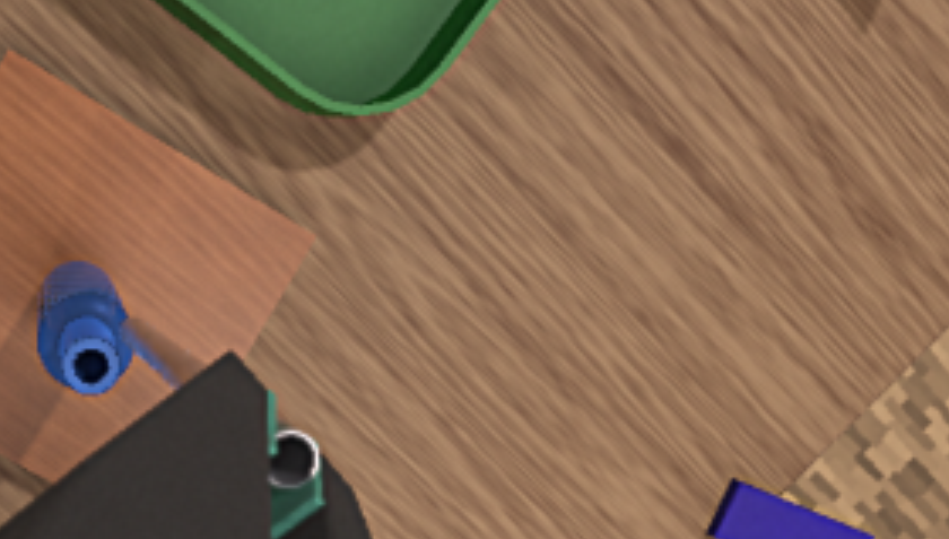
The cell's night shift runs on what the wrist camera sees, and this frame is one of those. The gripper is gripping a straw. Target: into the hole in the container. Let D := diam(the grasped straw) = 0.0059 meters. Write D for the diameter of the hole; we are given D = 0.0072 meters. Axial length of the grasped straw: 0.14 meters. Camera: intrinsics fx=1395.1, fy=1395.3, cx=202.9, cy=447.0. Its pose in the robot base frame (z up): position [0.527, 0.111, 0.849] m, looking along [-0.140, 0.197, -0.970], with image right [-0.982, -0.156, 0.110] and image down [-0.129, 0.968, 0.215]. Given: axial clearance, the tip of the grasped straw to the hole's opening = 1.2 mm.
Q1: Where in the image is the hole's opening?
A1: [91, 366]
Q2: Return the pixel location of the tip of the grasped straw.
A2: [134, 331]
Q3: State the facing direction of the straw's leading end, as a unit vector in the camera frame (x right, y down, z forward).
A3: [-0.16, -0.17, 0.97]
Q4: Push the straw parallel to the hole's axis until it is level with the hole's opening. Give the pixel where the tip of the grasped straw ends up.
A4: [134, 330]
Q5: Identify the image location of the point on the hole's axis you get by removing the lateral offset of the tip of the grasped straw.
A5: [91, 367]
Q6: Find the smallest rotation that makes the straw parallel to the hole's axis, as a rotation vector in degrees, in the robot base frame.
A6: [-3, 3, 0]
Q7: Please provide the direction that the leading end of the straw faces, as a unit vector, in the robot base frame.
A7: [0.04, 0.05, -1.00]
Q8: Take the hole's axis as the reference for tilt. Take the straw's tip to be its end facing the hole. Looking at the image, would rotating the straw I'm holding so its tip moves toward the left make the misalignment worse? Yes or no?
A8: Yes
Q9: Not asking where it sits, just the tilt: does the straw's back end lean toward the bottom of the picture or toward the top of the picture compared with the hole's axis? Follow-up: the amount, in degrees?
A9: up, 2 degrees
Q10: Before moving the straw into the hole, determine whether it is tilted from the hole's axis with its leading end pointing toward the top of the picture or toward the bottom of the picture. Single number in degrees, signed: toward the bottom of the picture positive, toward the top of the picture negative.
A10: 2
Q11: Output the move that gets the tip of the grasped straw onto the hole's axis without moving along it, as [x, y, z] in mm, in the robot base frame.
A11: [7.4, 8.4, 0.0]
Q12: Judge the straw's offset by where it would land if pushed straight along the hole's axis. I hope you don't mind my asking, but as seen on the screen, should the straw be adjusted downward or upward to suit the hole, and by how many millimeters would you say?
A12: Downward, 7.1 mm
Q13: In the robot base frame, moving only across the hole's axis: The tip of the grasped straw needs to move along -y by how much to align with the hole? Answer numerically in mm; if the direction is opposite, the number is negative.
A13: -8.4
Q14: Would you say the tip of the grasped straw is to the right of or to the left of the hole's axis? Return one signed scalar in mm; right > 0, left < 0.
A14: 8.6
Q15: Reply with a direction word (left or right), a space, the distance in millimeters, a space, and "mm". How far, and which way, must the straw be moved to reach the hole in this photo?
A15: left 8.6 mm
